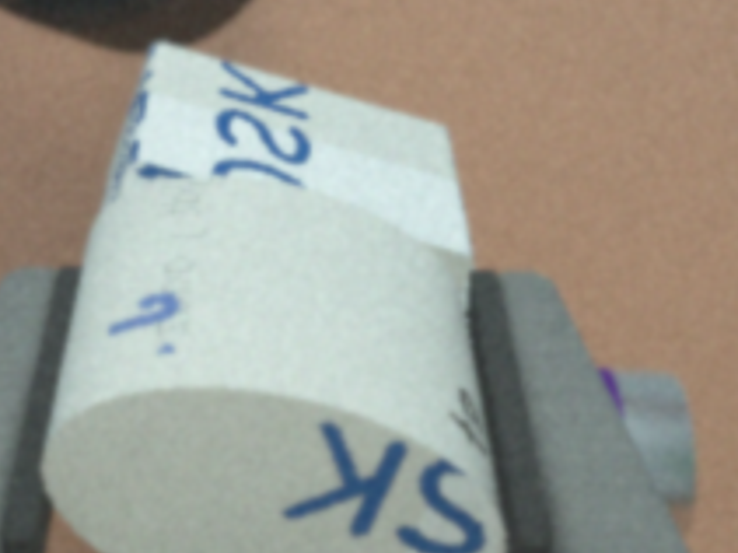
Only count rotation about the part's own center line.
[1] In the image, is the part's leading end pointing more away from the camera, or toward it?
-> away

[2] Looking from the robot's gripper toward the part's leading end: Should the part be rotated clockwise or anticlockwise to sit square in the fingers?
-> anticlockwise

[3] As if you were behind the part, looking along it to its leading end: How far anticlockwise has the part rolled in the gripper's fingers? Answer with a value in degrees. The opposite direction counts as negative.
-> -18

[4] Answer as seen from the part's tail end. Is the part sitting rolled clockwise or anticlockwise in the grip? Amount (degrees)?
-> 18° clockwise

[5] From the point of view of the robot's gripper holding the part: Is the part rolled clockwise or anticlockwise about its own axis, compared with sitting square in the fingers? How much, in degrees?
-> 18° clockwise
